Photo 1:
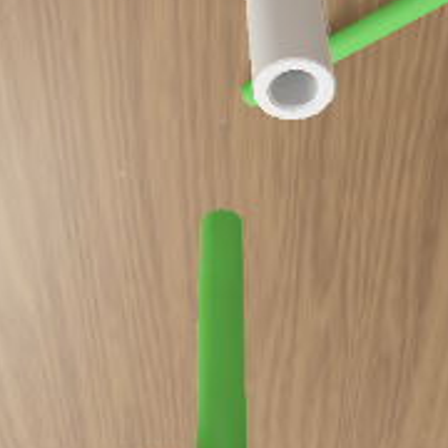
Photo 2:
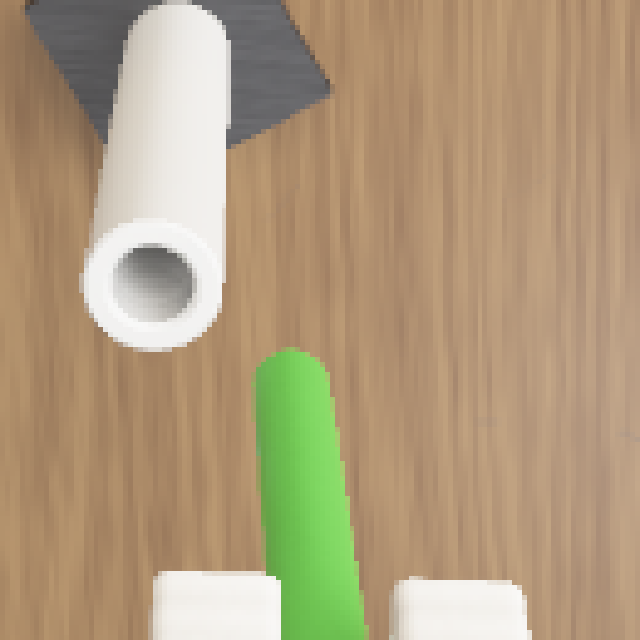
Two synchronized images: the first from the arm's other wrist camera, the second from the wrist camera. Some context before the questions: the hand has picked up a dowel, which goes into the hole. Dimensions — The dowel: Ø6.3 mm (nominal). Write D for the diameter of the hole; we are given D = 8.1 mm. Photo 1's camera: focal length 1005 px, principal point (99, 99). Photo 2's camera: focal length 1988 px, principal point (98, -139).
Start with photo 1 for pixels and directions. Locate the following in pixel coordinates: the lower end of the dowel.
(221, 223)
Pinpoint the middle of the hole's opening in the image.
(294, 90)
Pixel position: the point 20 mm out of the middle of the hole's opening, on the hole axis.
(306, 175)
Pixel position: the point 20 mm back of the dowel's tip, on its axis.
(221, 336)
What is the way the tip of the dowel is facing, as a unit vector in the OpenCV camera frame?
[0.09, -0.67, 0.73]
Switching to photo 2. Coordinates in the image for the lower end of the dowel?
(290, 386)
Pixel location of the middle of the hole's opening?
(151, 287)
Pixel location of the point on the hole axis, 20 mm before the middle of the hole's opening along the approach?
(140, 390)
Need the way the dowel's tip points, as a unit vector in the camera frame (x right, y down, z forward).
[0.04, -0.20, 0.98]
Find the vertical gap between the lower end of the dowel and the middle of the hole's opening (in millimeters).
26.2
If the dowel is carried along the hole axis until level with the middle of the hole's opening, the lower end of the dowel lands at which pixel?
(285, 250)
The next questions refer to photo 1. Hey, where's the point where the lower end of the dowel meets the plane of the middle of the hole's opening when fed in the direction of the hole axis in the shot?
(217, 108)
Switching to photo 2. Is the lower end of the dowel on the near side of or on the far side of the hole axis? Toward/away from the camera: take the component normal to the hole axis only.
Near side
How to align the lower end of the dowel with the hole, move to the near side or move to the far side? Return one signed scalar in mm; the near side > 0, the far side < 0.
-4.5
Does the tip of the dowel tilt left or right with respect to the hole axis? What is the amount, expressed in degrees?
2 degrees left
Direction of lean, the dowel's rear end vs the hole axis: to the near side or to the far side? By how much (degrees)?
2 degrees to the near side
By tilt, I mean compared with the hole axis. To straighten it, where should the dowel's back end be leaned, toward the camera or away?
It should be leaned away from the camera.
